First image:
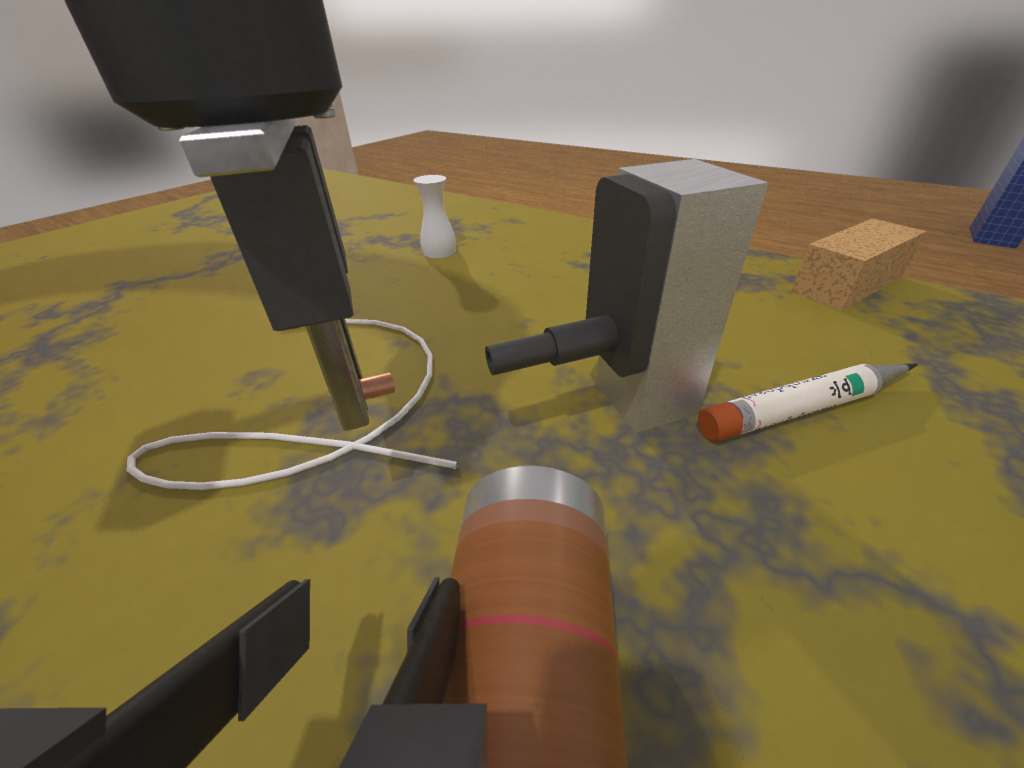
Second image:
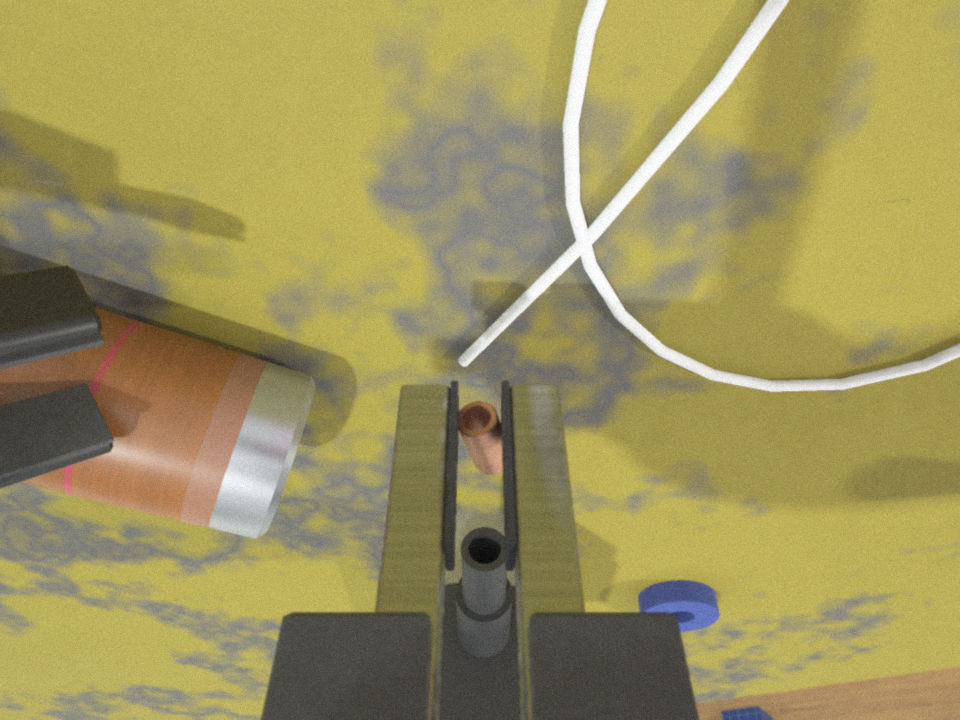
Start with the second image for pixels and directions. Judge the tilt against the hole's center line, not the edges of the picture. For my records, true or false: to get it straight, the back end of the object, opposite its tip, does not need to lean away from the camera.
False

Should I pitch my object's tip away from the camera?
No.

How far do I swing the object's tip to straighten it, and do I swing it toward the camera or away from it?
7°, toward the camera

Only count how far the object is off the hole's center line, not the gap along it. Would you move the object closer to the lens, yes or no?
Yes

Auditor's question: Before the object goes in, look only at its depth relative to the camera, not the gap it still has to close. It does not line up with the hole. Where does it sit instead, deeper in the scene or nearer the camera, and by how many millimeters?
Deeper in the scene, 0.7 mm

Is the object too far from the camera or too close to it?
Too far from the camera, by 0.7 mm.

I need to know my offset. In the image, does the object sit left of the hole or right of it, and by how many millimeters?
Right of it, 1.4 mm

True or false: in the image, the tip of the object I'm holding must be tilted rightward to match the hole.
False

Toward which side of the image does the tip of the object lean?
Right

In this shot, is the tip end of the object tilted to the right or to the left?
It's tilted to the right.
